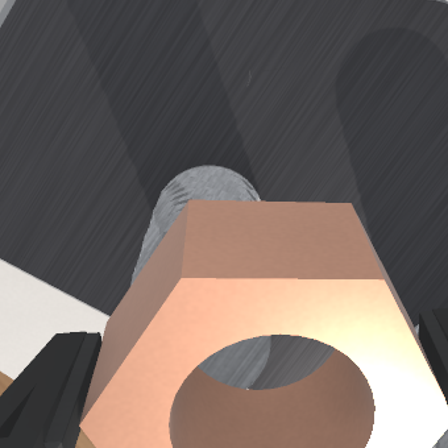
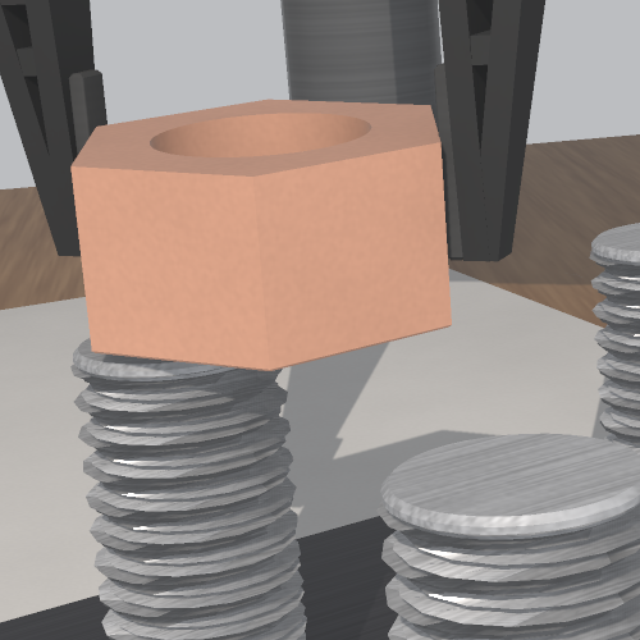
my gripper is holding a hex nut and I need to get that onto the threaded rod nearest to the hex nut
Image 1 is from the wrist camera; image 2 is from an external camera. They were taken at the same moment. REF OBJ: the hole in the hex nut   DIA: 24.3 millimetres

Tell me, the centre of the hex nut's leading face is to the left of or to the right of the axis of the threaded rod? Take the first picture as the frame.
right
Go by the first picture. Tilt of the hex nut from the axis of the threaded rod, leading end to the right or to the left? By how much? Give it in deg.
2° left
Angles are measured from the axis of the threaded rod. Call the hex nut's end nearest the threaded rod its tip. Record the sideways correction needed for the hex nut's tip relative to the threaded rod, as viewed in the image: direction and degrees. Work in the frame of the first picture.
Right, 2°
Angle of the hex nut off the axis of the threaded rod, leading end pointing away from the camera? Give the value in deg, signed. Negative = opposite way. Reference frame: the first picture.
-3
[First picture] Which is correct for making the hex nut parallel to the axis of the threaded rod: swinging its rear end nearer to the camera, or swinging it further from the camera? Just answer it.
nearer
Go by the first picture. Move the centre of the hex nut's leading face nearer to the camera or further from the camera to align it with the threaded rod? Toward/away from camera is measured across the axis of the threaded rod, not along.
further
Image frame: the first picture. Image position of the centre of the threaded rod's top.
x=194, y=345
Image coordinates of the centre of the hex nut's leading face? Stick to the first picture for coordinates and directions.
x=263, y=321
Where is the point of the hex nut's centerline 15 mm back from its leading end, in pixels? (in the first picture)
x=270, y=391
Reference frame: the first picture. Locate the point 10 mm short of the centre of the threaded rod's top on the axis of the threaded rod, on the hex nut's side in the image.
x=189, y=387
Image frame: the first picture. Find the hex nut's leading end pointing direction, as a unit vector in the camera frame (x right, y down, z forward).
[-0.10, -0.32, 0.94]
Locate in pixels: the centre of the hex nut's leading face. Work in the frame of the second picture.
x=276, y=311
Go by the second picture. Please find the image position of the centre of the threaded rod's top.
x=176, y=338
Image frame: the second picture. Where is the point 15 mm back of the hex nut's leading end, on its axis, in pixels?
x=265, y=181
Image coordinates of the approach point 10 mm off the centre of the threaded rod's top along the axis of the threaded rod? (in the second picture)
x=167, y=251
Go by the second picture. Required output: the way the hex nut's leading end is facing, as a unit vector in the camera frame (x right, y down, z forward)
[0.05, 0.96, 0.27]
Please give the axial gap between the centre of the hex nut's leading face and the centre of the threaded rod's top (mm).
2.2
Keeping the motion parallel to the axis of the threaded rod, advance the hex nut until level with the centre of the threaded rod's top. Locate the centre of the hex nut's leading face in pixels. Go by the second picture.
x=278, y=330
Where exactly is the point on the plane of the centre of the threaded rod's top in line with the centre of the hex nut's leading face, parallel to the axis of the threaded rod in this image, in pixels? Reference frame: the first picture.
x=262, y=313
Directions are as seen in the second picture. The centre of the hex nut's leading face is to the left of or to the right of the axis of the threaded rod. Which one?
right
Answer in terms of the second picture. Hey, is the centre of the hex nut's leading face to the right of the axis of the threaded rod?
yes
